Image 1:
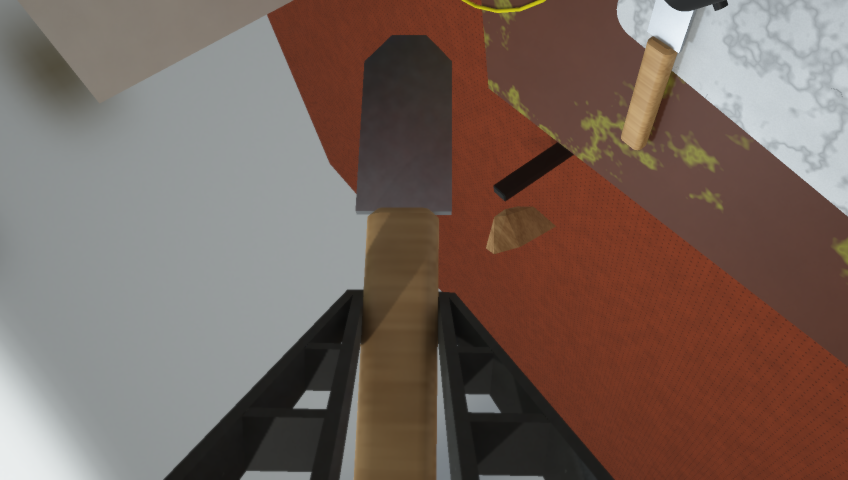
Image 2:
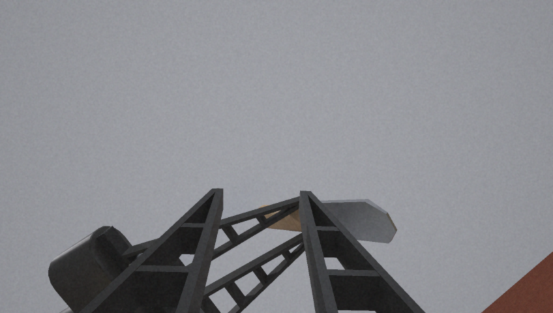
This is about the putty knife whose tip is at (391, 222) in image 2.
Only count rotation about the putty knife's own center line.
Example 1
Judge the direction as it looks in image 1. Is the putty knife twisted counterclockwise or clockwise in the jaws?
Counterclockwise
